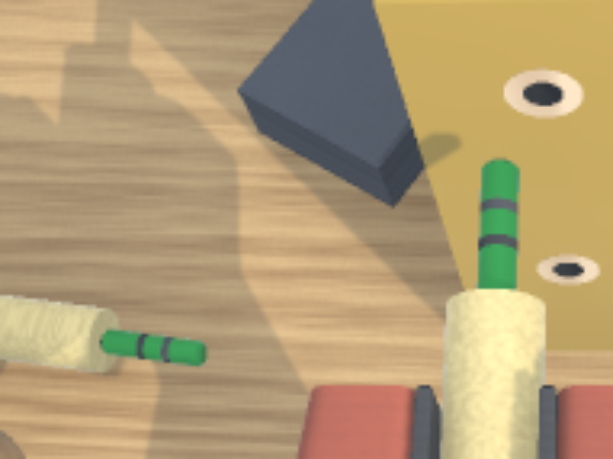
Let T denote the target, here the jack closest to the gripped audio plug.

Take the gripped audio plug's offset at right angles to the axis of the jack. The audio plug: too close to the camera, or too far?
Too far
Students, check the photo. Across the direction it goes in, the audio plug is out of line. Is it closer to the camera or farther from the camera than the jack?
Farther
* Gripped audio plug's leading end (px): (500, 164)
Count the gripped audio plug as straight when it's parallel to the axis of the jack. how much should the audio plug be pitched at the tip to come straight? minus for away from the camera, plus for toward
-4°
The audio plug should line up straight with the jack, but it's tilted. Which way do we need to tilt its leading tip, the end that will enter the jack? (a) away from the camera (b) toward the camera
a
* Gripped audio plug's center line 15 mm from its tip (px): (496, 318)
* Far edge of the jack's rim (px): (542, 105)
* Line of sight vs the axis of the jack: 55°
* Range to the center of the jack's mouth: 12.1 cm
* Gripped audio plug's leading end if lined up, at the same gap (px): (541, 151)
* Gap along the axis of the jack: 6.2 mm
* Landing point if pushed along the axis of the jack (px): (502, 107)
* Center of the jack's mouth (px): (543, 93)
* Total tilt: 4°
